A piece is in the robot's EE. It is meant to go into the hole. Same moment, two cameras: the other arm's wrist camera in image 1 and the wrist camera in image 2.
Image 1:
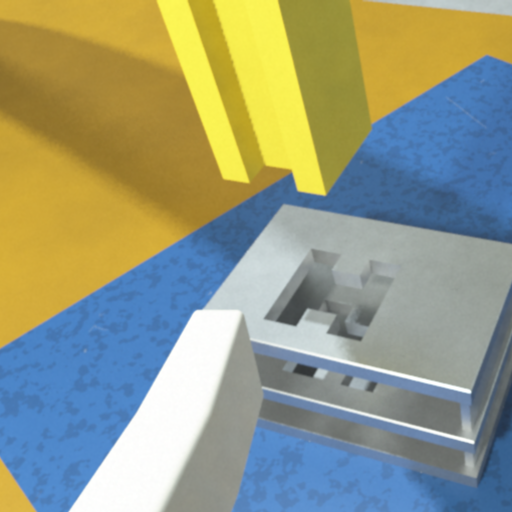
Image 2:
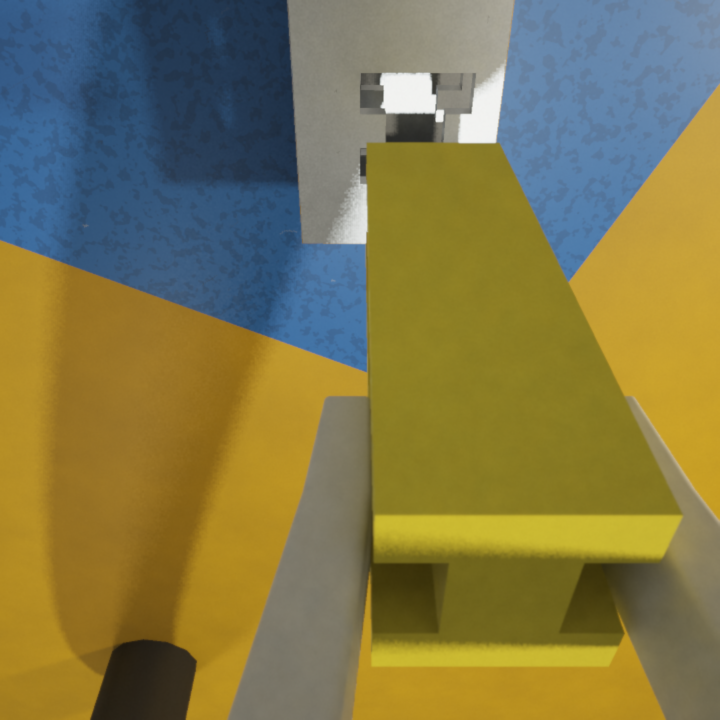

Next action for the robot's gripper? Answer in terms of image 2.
It's lined up and straight, so push it straight in.
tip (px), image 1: (300, 153)
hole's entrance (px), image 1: (334, 291)
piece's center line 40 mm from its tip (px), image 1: (263, 15)
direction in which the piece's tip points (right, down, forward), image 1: [0.08, 0.70, 0.70]
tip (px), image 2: (428, 204)
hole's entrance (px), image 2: (415, 131)
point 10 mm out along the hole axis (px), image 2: (416, 142)
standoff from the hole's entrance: 56.2 mm
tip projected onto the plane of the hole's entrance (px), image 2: (415, 130)
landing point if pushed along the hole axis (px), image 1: (335, 292)
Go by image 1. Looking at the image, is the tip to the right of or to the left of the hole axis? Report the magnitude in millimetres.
right, 0.3 mm
